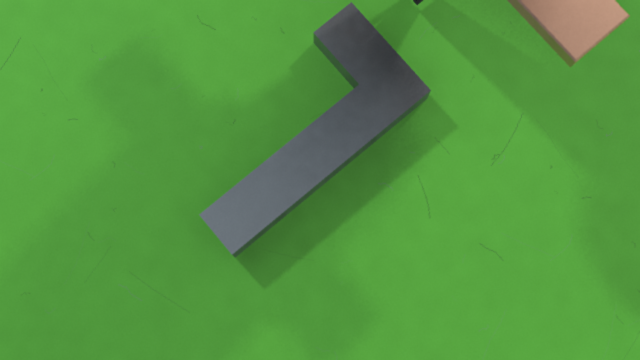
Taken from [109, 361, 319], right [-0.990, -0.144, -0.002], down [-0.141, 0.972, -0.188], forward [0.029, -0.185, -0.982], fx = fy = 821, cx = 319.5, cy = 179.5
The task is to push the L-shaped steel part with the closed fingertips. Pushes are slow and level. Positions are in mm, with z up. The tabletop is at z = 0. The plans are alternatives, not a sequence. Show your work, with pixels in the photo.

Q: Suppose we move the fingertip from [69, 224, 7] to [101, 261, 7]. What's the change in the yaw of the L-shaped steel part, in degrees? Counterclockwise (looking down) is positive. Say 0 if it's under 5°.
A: Center of mass: [325, 131]
Path: [467, 8] to [378, 83]
Looking along the push, its line passes 1 mm right of the center of mass.
That leaves almost no lever to turn it.
Answer: 0

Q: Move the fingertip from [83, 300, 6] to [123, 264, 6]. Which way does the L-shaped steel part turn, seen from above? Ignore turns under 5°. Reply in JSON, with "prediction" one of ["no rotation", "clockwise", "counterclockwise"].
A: Center of mass: [325, 131]
Path: [410, 185] to [320, 84]
Looking along the push, its line passes 11 mm right of the center of mass.
Pushing on the right turns it counterclockwise.
Answer: {"prediction": "counterclockwise"}

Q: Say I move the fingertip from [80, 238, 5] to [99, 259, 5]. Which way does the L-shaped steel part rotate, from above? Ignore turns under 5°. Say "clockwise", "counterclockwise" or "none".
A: Center of mass: [325, 131]
Path: [436, 39] to [383, 82]
The line of the push goes through the center of mass.
That leaves almost no lever to turn it.
Answer: none

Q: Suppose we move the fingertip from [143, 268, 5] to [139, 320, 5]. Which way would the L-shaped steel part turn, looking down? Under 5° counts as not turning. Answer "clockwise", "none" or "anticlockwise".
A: Center of mass: [325, 131]
Path: [271, 88] to [259, 217]
Looking along the push, its line passes 23 mm right of the center of mass.
Pushing on the right turns it counterclockwise.
Answer: anticlockwise
